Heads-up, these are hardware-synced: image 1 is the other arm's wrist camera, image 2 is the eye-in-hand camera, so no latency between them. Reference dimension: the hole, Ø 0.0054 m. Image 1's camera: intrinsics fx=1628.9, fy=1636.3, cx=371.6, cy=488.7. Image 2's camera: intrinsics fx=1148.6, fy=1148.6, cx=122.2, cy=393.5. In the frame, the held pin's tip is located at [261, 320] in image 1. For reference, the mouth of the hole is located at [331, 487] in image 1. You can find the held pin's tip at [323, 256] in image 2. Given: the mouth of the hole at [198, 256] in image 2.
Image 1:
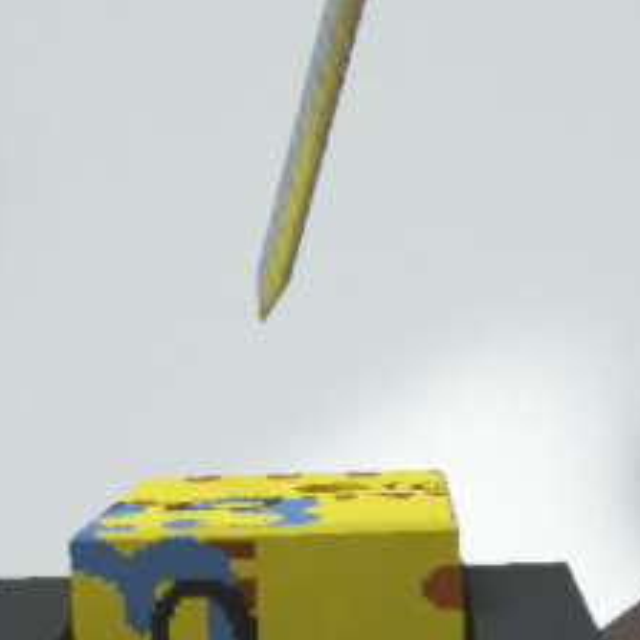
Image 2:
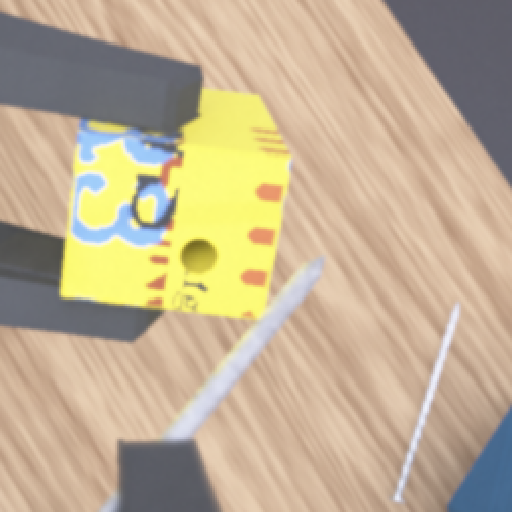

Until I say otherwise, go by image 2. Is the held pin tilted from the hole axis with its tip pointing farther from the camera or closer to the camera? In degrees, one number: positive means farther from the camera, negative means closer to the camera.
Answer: -3
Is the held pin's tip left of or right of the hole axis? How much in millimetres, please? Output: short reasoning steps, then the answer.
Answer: Tip at [323, 256], hole at [198, 256]
Gap along the axis ≈ 11.7 mm
Pushed straight in, it lands at [310, 230]
Its miss has a component of 114.7 px right
Scale that way ≈ 7.29 px/mm
Offset = 114.7 / 7.29 = 15.7 mm
Final answer: 15.7 mm right
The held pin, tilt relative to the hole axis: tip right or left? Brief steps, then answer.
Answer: Tip at [323, 256]
30 mm back along its center line: [218, 385]
If it were straight, that would be at [366, 345]
The difference has a component of 154.2 px left
At about 9.33 px/mm, that's 154.2 / 9.33 = 16.5 mm
Its rear end leans asin(16.5 / 30) = 33° that way, so its tip points right
Final answer: right
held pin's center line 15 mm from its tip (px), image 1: [306, 151]
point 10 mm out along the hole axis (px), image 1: [326, 346]
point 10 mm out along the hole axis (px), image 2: [202, 280]
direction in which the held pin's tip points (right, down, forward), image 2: [0.51, -0.56, 0.65]
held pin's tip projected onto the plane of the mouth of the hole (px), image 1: [267, 467]
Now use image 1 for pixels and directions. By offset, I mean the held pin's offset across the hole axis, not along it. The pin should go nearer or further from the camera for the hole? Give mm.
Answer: Nearer, 15.1 mm.
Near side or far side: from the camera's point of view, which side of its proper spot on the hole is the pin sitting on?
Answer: Far side
